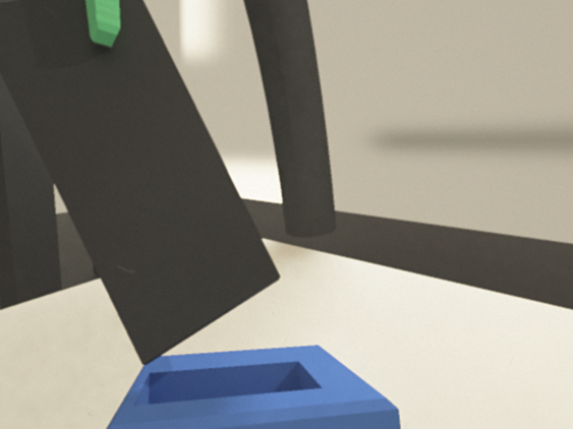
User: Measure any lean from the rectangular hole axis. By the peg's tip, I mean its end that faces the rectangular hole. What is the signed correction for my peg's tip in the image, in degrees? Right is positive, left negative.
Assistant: -25.7°
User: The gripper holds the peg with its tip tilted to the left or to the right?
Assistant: The tip is tilted to the right.
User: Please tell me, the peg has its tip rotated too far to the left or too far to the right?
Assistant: Too far to the right.
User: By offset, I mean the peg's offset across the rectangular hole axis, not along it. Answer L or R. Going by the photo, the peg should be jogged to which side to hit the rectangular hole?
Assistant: R
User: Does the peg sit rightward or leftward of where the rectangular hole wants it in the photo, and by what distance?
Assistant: Leftward, 4 mm
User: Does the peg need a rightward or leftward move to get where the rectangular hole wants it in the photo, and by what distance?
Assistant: Rightward, 4 mm
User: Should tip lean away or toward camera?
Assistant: toward
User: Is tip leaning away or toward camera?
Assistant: away
